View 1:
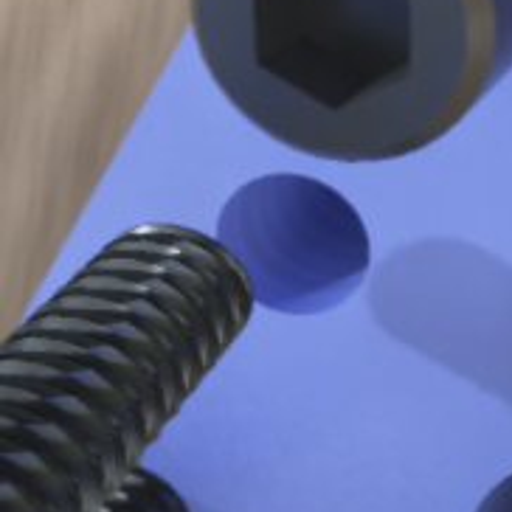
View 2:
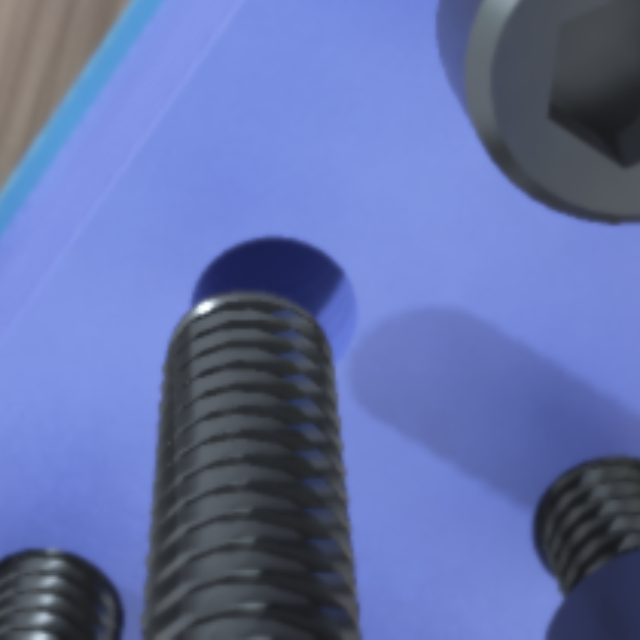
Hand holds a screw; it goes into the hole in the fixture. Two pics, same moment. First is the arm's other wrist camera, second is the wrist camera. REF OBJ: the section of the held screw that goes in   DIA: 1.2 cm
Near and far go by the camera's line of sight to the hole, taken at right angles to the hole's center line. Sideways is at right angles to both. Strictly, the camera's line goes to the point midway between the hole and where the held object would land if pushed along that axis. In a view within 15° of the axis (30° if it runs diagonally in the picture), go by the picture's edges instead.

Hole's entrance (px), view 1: (293, 245)
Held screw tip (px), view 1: (180, 283)
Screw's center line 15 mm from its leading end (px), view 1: (26, 449)
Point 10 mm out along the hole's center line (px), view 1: (219, 313)
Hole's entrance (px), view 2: (273, 314)
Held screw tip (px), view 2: (248, 355)
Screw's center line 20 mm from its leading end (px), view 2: (251, 613)
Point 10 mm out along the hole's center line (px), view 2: (278, 388)
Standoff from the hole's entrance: 10.8 mm
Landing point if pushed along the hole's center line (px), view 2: (246, 278)
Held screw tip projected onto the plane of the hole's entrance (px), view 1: (264, 212)

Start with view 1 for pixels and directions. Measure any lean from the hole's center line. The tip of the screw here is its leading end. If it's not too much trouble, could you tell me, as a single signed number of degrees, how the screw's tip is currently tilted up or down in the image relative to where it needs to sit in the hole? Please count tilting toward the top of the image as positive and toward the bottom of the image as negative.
+6°

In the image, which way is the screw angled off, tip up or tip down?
Tip up

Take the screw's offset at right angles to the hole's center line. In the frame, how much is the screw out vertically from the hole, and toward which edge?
3.7 mm, toward the top edge

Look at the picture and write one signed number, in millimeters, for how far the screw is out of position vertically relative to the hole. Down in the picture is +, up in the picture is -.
-3.7 mm

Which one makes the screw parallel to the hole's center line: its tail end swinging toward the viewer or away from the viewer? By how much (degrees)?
Toward, 6 degrees

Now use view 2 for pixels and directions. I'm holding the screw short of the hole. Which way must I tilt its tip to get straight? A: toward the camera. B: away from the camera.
B

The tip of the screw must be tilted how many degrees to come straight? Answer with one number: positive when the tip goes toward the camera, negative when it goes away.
-9°
